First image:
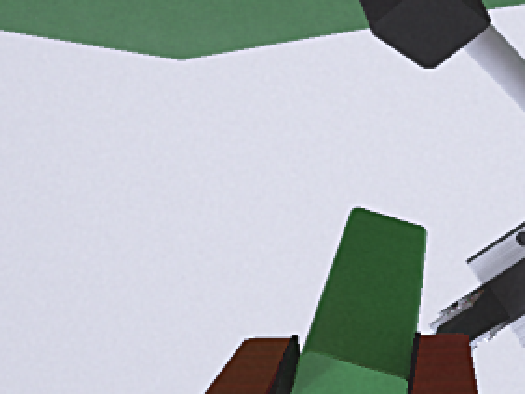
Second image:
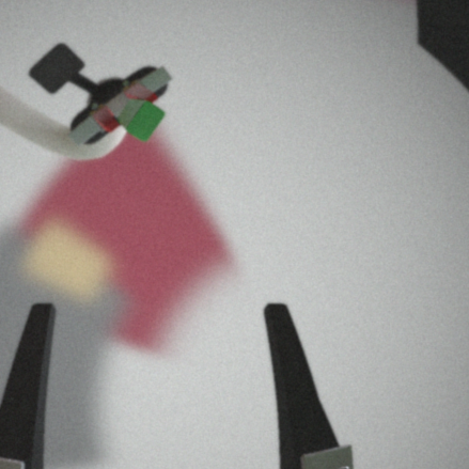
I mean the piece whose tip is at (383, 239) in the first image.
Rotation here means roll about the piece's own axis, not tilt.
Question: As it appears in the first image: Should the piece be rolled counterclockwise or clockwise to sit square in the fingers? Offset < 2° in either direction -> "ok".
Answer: Counterclockwise

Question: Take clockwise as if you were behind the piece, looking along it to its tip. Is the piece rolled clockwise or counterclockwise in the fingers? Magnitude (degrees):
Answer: Clockwise, 20°

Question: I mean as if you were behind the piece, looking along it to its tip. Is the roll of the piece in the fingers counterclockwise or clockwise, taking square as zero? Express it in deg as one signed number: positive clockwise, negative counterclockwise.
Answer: 20
